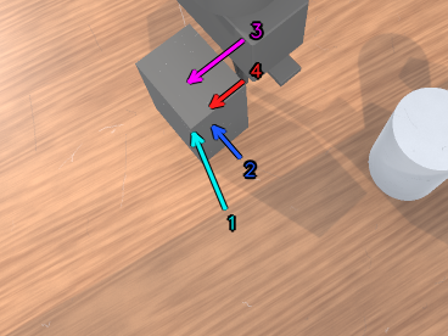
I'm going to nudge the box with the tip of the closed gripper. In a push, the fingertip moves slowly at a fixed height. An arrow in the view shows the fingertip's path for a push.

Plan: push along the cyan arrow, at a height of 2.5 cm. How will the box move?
It slides, and turns clockwise by about 10° (seen from above).
